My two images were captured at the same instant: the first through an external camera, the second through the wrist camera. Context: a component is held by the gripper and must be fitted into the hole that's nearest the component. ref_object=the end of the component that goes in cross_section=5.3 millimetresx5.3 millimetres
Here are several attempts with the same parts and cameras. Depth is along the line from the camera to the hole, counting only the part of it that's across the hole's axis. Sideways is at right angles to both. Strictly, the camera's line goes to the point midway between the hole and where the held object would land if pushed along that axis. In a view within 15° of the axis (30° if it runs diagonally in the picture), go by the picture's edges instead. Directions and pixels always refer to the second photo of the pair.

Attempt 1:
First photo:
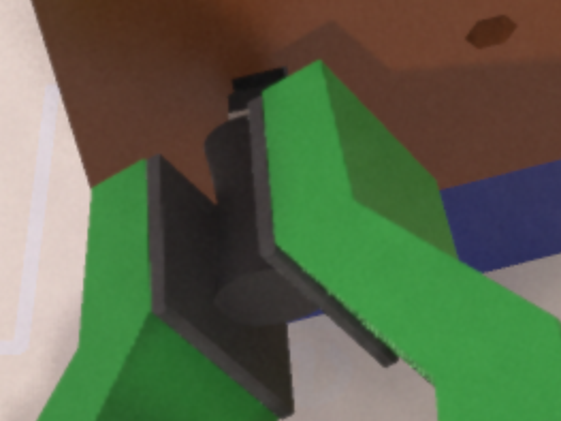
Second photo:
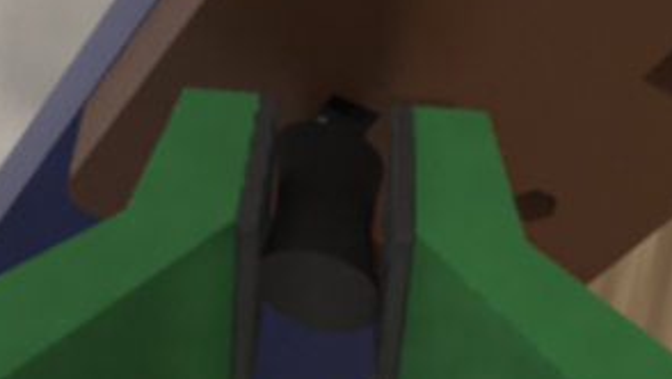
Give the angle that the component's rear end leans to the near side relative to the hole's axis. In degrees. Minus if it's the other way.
+15
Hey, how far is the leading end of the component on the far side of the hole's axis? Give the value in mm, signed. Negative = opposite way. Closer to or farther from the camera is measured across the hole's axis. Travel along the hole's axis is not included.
0
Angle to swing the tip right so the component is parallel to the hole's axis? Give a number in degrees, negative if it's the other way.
-1
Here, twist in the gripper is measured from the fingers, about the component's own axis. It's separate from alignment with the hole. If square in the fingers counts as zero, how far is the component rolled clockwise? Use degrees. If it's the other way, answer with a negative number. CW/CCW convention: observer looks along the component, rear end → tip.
+23

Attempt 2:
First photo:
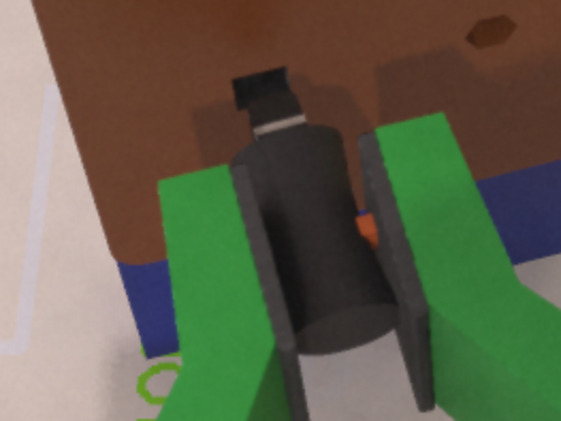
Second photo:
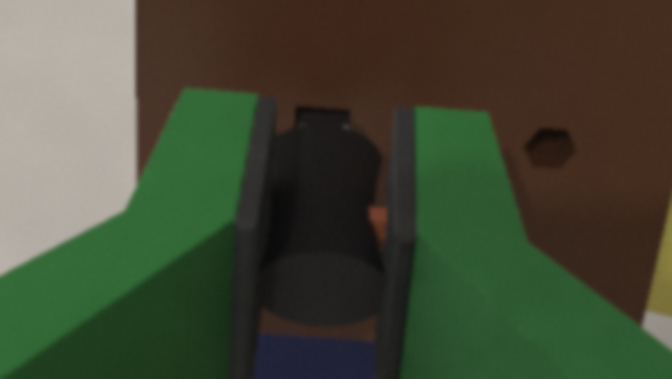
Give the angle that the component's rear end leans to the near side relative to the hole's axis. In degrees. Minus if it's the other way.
+1
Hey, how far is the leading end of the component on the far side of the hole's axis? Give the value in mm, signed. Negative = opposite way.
-3
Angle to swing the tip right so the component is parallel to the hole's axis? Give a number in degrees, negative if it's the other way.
+2
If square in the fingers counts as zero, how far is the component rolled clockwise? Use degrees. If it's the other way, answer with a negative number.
0

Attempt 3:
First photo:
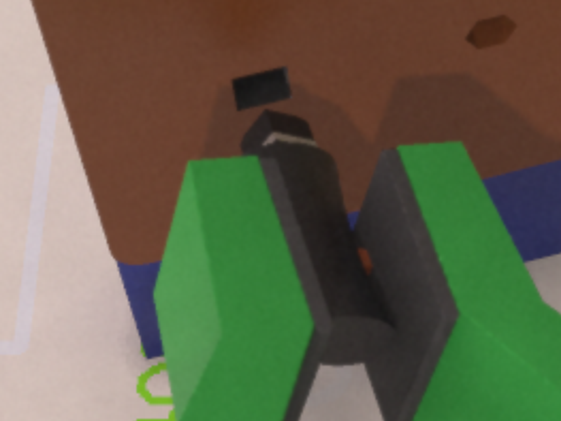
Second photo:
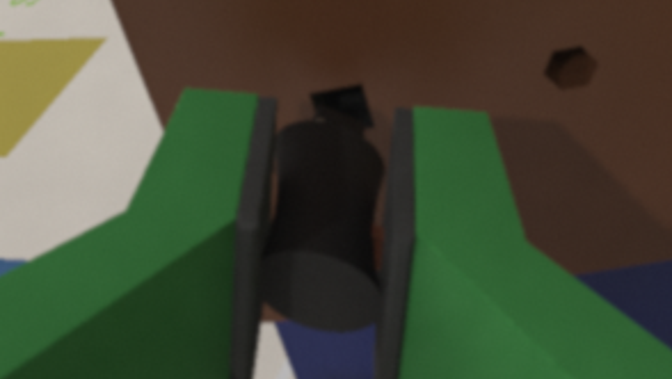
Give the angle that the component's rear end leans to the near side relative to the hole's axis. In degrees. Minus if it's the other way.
+4
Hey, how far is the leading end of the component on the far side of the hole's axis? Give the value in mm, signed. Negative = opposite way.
-2
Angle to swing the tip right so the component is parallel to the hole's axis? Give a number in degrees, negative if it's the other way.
+1
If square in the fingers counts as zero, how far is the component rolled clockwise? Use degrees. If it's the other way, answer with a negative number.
+21

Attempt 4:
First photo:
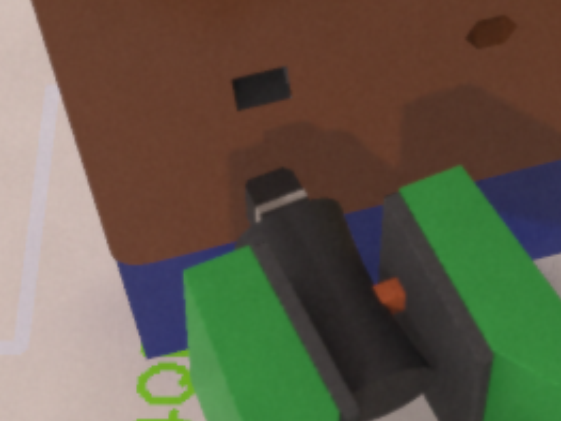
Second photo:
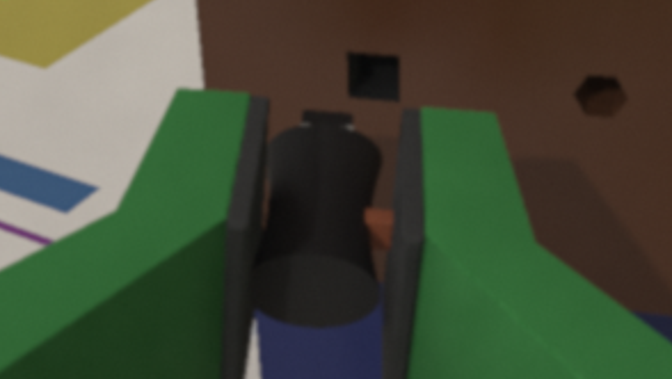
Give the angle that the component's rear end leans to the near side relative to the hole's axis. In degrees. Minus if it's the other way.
+5
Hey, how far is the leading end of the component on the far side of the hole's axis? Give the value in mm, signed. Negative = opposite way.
+1
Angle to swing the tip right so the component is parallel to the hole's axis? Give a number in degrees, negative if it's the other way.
+10
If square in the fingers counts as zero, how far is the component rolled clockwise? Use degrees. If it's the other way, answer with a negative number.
0

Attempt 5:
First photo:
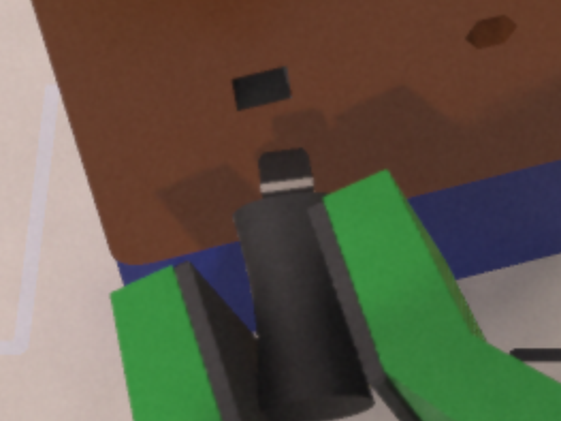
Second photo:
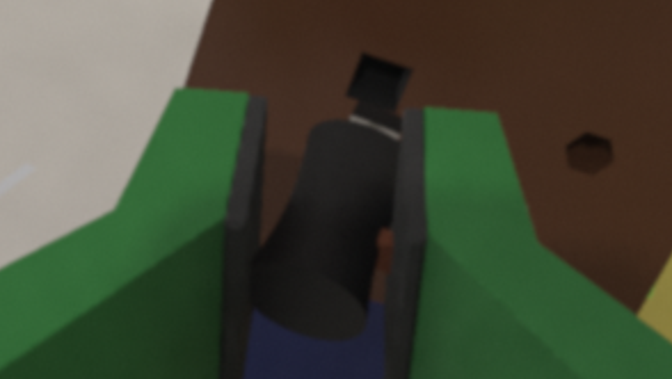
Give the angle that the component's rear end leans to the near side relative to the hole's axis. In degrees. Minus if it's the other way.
-6
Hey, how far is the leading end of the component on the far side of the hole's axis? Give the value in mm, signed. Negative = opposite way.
0
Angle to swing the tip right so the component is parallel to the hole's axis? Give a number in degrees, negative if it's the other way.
-10
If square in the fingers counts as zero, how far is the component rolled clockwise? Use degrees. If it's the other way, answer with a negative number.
+13

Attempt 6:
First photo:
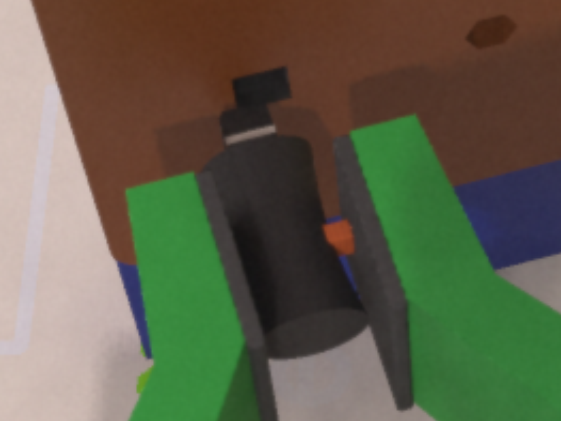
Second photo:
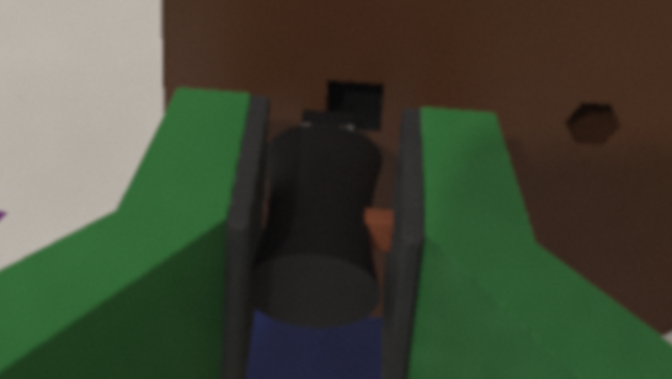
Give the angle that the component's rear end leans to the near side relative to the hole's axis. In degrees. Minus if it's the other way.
+2
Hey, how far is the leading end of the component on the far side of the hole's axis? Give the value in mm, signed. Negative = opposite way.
+2
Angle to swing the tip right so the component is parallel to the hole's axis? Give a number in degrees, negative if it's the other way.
+1
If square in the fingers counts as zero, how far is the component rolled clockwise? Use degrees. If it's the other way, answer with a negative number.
0
